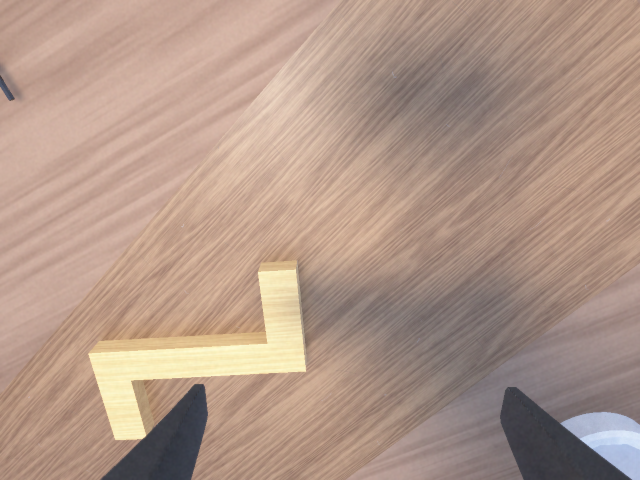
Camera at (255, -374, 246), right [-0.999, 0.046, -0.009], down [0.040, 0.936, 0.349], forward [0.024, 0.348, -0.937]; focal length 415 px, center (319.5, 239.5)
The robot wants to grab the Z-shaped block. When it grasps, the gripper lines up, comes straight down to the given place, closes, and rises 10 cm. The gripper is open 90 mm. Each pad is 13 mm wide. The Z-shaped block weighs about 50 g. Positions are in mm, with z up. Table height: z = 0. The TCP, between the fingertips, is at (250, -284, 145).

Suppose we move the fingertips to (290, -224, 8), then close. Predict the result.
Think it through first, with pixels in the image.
Open fingertips: (213, 328) and (348, 329)
Their height above the table: 8 mm
Way in: clear.
The fingers overlap it by 7 mm from their tips.
Width at the pads: 24 mm
Once gripped, the pads press on it head-on.
Weight: about 50 g
Center of mass: (200, 355), 64 mm horizontally from the middle of where it's gripped
The pads can hold that.
Answer: It's held firmly, and lifts cleanly.

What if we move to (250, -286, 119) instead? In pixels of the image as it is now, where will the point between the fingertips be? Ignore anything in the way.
(349, 345)

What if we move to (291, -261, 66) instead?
(262, 329)

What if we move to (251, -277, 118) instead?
(348, 364)

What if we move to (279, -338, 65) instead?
(274, 175)
